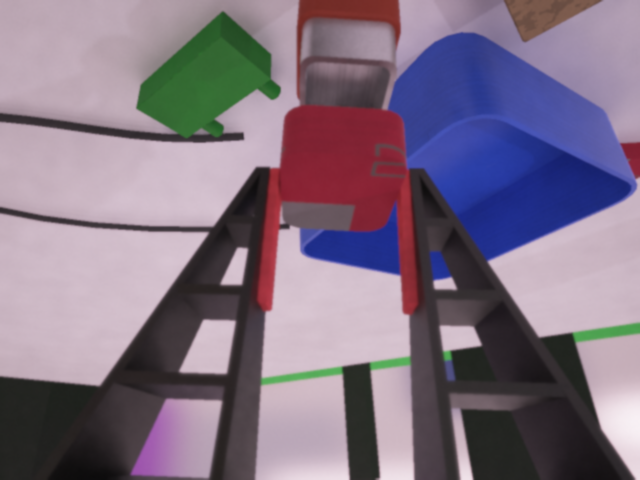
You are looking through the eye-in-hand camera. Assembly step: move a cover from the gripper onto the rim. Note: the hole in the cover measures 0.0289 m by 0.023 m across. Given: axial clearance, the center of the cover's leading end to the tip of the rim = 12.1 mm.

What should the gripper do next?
Move the cover 1.0 mm right and 4.2 mm towards the camera. Then slide it straight on.

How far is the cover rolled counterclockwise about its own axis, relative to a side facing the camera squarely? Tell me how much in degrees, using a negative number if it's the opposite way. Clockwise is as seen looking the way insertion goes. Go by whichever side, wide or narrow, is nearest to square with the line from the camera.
-5

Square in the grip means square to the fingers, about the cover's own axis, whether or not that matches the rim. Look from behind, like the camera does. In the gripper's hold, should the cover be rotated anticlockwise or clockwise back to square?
It should be rotated anticlockwise by 5 degrees.

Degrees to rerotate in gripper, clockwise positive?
-5°
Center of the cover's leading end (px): (339, 153)
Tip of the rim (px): (343, 104)
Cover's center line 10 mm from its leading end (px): (338, 188)
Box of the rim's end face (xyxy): [299, 54, 400, 143]
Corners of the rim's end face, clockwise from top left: (300, 54), (400, 61), (378, 143), (299, 138)
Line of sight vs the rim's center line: 46°
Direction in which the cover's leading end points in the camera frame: [0.03, -0.90, 0.44]
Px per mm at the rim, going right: 4.0
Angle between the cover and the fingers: 0°
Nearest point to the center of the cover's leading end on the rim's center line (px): (343, 142)
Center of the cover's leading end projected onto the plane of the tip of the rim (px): (339, 116)
